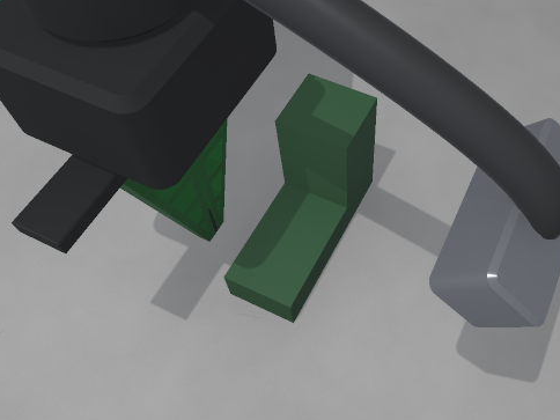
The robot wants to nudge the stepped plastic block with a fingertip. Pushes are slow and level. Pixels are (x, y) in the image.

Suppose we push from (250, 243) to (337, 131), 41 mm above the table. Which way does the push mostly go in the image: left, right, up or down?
up

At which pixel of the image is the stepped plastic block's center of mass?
(315, 187)

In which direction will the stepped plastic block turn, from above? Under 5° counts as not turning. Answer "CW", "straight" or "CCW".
straight
